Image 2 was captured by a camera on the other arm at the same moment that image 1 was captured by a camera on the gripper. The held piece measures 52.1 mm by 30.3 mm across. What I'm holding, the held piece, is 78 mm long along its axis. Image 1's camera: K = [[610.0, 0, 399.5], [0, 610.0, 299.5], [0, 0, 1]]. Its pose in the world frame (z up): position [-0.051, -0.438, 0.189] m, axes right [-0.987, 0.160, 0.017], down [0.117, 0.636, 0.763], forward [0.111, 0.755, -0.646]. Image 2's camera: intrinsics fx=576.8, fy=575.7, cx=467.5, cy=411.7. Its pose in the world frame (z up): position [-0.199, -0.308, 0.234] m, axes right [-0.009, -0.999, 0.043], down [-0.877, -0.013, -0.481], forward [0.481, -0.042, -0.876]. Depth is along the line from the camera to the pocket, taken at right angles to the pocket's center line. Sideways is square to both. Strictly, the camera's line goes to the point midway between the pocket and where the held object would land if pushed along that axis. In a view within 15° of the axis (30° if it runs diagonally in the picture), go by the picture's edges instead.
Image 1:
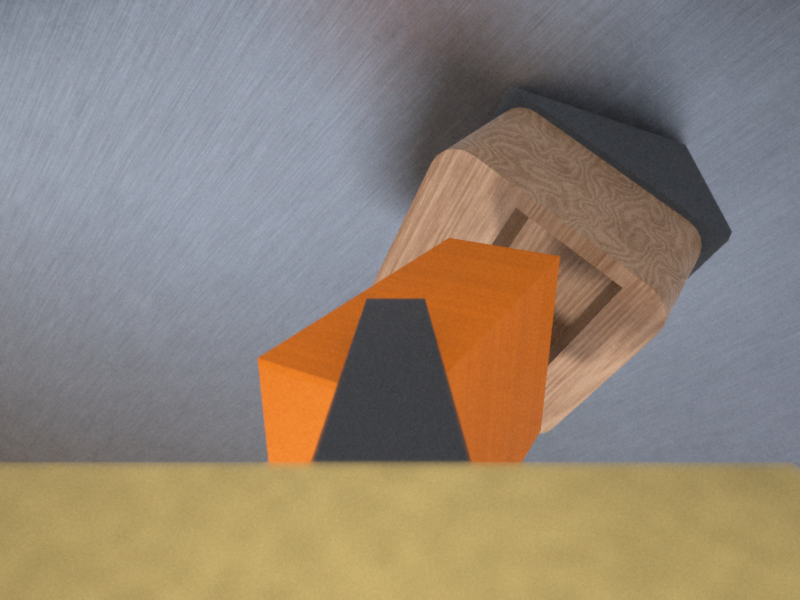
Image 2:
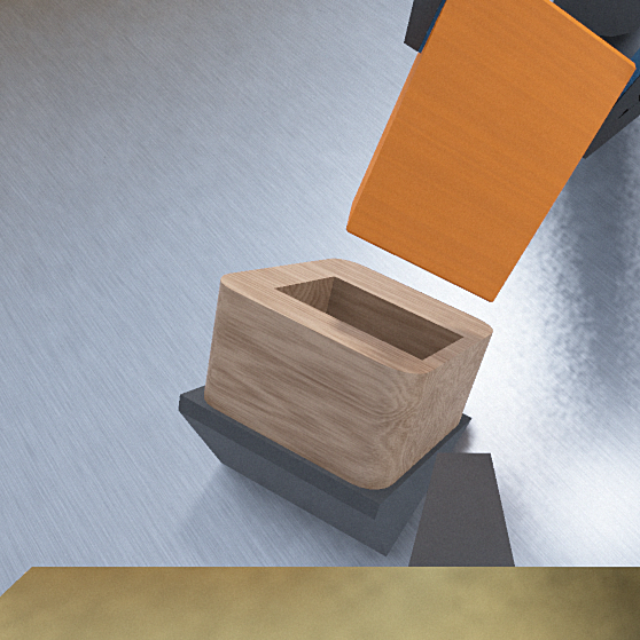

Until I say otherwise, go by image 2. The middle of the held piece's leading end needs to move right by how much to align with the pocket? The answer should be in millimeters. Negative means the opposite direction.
-9.7
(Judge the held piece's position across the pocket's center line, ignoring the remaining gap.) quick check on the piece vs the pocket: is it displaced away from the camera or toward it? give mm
toward the camera, 4.6 mm
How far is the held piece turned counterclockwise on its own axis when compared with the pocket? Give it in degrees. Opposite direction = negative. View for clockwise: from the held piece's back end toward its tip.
30
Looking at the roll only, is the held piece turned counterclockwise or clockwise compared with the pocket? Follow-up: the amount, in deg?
counterclockwise, 30°
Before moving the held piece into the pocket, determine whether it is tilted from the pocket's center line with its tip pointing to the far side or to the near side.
far side
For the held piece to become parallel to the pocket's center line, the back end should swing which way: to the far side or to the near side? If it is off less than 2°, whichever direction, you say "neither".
far side
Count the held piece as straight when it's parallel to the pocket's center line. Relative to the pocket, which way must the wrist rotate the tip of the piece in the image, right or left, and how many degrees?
Right, 10 degrees
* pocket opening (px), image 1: [518, 309]
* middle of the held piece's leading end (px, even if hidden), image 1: [497, 334]
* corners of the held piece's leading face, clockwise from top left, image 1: [453, 240], [557, 258], [538, 425], [447, 398]
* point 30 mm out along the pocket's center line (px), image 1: [474, 361]
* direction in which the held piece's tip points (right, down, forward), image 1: [0.49, -0.35, 0.80]
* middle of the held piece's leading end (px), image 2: [420, 254]
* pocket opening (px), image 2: [373, 313]
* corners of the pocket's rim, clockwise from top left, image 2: [273, 288], [334, 276], [464, 336], [422, 360]
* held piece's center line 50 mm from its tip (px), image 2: [495, 108]
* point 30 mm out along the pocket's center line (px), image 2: [395, 233]
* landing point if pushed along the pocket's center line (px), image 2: [398, 326]
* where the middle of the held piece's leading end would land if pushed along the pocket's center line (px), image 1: [536, 289]
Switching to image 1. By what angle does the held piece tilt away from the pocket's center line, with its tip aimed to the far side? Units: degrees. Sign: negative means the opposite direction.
11
